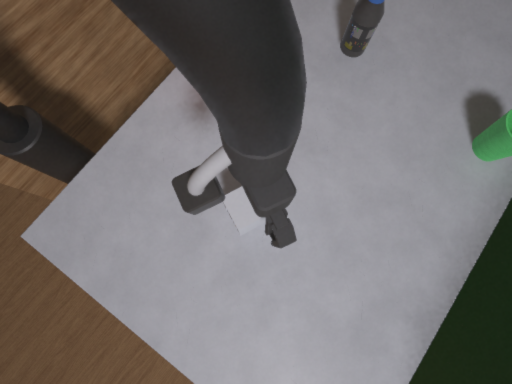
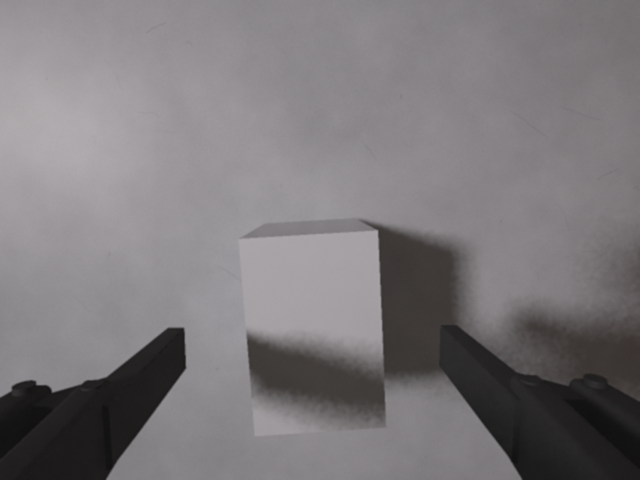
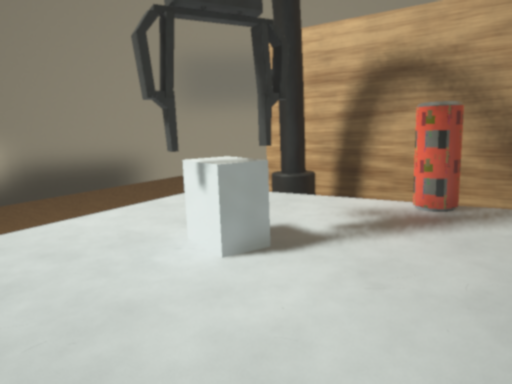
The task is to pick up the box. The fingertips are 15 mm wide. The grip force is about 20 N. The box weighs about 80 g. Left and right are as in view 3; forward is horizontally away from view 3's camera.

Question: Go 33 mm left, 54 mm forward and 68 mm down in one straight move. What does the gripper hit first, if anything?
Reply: Nothing
